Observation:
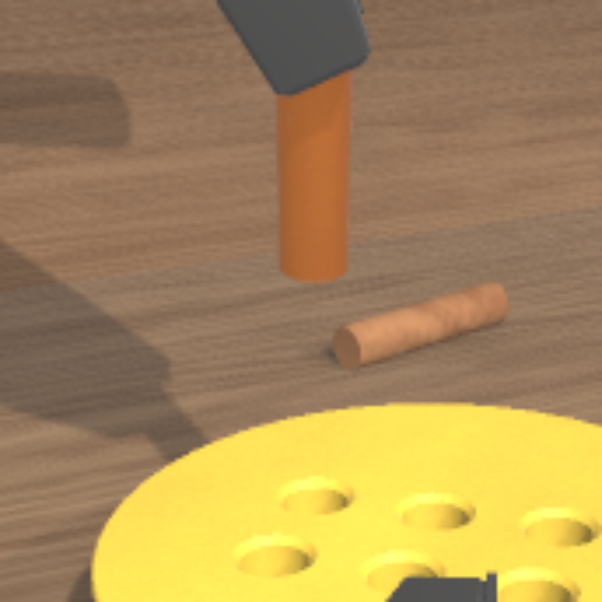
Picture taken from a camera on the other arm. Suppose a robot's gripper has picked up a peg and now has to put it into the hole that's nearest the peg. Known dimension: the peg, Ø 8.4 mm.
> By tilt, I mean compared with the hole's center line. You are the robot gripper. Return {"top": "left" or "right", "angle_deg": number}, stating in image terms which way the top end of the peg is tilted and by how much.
{"top": "right", "angle_deg": 2}
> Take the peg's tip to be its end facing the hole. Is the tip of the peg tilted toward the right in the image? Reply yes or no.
no
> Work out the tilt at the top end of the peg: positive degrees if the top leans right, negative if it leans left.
+2°
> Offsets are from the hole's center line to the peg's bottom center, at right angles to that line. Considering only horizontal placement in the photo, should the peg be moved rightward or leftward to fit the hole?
It should be moved leftward.
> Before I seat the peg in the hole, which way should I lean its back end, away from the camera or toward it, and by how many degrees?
Away from the camera, by 11 degrees.
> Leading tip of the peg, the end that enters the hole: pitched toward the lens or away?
Away
